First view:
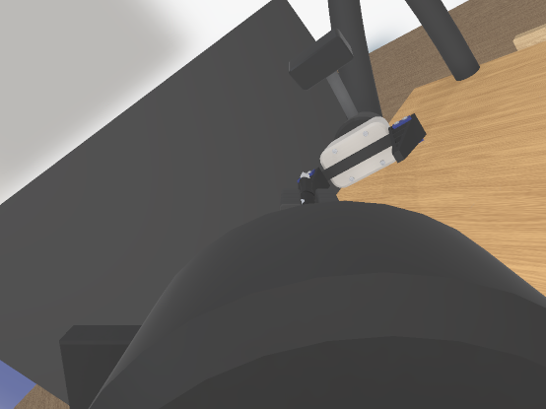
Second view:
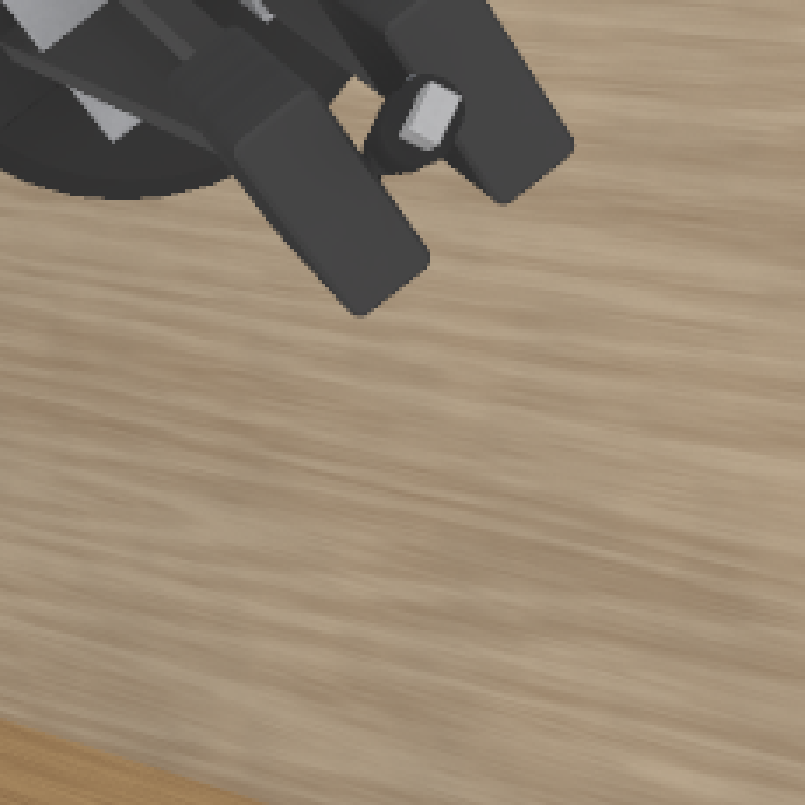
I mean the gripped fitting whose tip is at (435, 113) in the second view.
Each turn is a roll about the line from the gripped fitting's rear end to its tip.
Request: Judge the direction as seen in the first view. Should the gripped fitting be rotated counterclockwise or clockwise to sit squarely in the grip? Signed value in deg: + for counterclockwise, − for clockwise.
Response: +26
